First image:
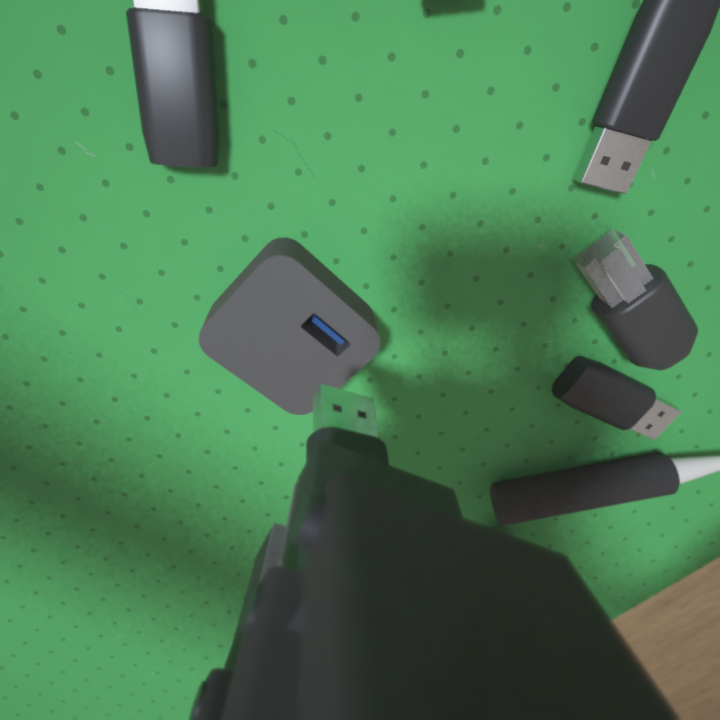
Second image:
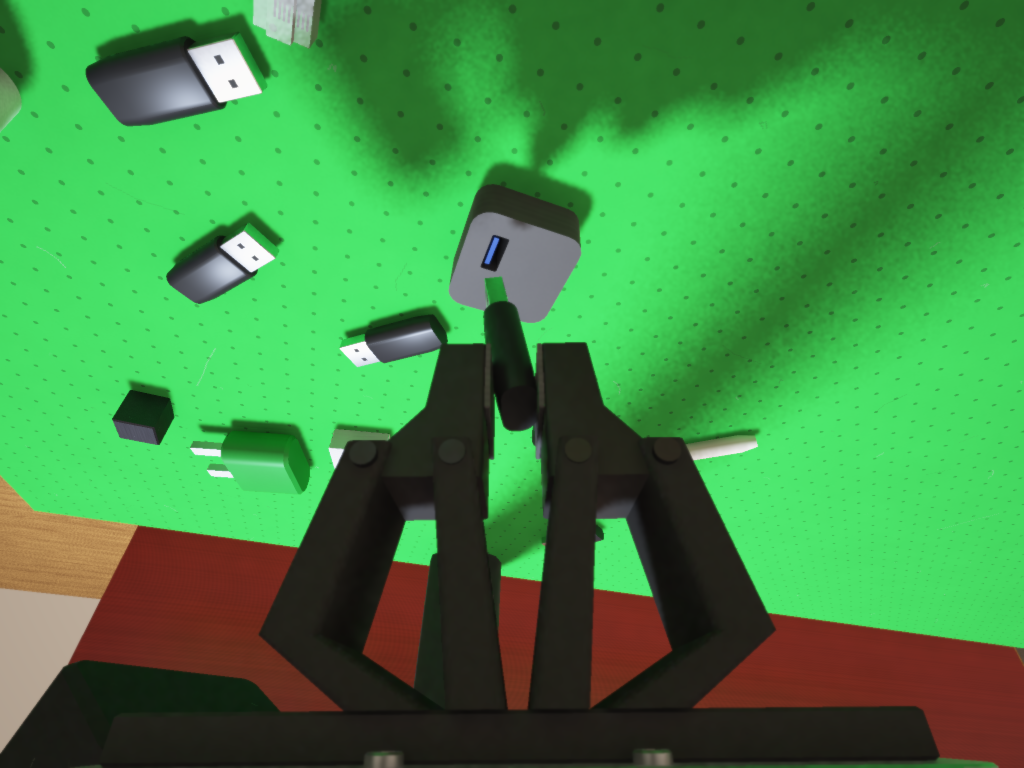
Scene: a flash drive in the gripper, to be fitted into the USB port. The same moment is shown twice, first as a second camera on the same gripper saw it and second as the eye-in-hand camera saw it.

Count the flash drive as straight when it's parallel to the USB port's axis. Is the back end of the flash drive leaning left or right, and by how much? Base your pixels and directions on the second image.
Right, 10°

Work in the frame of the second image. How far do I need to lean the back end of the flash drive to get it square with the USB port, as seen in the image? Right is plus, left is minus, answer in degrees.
-10°

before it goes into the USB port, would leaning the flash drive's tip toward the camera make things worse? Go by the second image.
no

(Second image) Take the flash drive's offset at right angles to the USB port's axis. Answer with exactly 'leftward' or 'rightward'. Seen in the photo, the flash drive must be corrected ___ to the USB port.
leftward

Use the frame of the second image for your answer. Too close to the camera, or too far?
Too close.

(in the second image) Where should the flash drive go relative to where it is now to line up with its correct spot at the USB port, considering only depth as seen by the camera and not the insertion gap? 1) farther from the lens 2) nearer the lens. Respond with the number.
1

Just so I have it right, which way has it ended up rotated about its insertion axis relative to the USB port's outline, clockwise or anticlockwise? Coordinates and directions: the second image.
Anticlockwise

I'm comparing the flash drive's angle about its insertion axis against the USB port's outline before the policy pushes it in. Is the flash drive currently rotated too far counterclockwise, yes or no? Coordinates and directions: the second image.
Yes.
